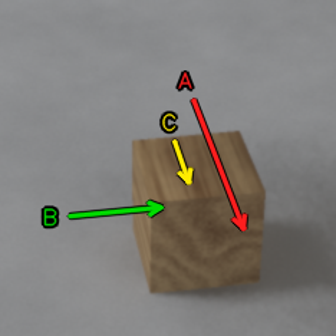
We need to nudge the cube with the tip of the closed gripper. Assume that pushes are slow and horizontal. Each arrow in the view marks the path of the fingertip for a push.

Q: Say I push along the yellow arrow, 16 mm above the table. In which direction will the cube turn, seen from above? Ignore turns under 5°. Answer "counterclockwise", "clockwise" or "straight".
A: straight
